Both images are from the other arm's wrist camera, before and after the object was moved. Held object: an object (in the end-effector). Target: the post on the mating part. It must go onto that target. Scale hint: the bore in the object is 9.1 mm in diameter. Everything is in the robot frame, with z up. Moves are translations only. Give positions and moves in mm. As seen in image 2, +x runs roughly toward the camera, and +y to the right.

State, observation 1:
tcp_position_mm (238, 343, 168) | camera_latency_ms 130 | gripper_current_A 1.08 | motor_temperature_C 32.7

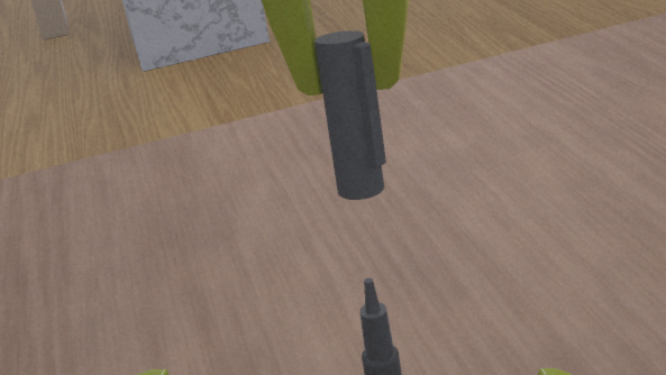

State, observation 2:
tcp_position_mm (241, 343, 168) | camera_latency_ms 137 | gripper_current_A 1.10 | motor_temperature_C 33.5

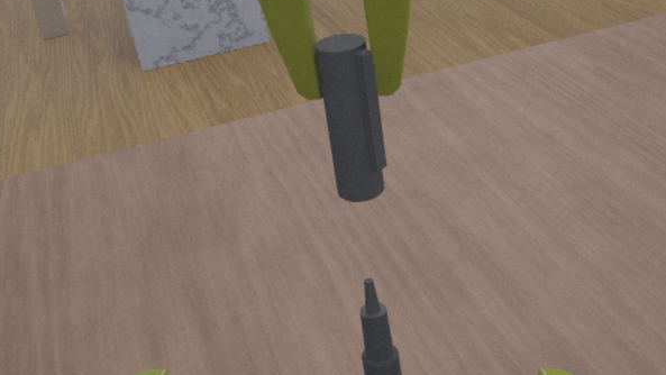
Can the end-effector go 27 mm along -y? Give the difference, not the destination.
(0, -27, 0)
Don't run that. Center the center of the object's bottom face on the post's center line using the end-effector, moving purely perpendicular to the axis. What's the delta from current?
(5, -2, 0)
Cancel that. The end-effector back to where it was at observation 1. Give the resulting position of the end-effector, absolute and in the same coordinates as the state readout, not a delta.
(238, 343, 168)
